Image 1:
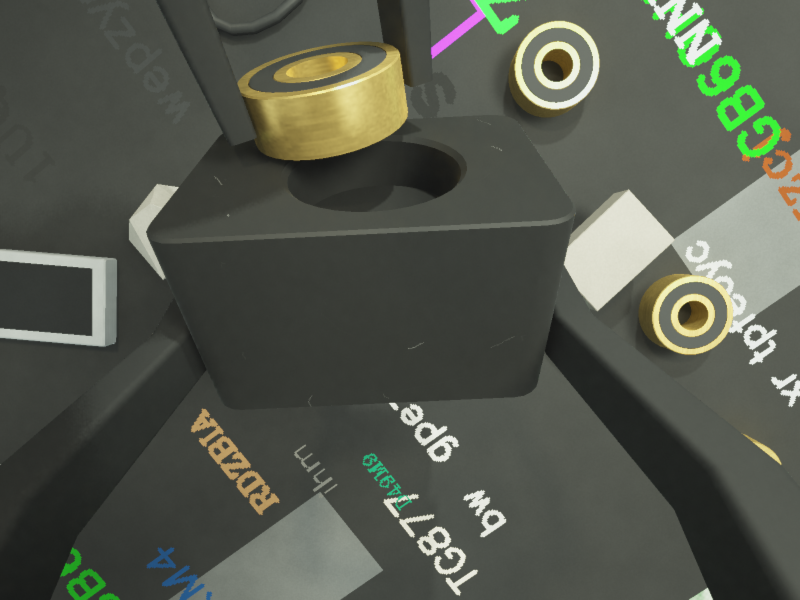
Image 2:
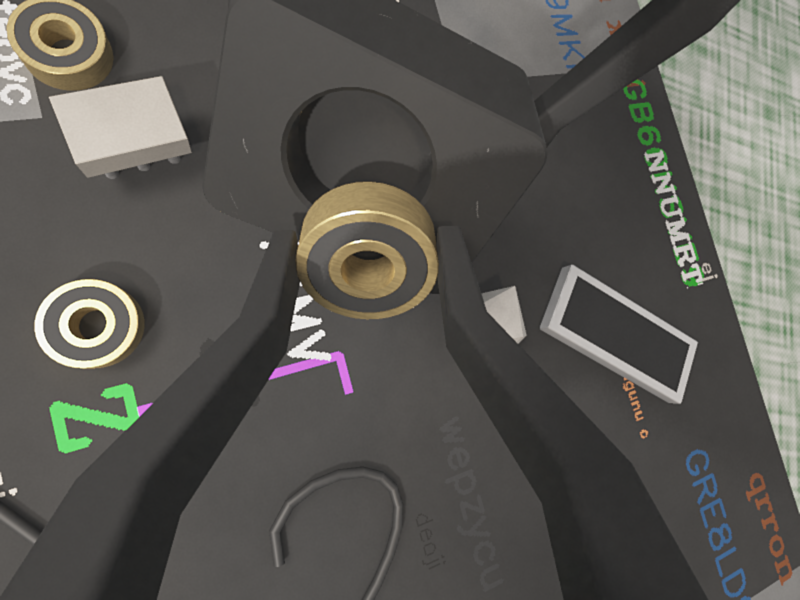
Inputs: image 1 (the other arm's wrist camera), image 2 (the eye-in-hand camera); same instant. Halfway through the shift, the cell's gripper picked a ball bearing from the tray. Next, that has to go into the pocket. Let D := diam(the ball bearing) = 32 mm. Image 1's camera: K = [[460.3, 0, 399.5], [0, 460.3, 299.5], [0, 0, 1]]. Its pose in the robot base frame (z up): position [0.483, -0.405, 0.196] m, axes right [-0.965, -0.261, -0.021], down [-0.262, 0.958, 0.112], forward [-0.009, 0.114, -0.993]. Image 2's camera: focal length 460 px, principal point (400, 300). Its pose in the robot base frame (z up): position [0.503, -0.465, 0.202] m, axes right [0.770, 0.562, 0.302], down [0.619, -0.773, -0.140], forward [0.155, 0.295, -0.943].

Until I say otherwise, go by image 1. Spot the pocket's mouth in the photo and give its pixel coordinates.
(373, 167)
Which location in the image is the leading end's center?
(331, 124)
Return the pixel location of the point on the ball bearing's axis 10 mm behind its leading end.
(319, 73)
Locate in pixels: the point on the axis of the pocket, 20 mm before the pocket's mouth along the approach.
(364, 47)
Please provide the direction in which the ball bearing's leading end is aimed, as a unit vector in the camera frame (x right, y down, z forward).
[0.15, 0.73, 0.66]
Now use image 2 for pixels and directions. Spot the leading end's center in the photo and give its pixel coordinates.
(368, 240)
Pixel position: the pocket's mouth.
(358, 167)
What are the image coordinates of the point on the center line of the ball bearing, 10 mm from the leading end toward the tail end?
(367, 267)
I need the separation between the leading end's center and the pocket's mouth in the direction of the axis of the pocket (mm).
3
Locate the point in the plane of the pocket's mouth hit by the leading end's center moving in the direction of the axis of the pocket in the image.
(370, 232)
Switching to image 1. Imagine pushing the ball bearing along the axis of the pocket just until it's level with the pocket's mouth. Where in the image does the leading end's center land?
(334, 140)
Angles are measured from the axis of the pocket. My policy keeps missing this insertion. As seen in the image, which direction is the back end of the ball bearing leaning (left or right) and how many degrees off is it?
Left, 7 degrees
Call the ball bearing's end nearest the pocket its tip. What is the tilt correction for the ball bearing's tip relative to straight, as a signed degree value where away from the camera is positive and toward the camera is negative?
-2°
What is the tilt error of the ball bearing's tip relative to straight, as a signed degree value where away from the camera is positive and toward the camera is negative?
+2°
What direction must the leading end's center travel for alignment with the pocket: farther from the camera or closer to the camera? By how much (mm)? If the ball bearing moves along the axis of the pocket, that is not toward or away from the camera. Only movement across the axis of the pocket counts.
16 mm closer
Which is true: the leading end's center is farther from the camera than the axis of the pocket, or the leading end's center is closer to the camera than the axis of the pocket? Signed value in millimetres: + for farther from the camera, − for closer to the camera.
16
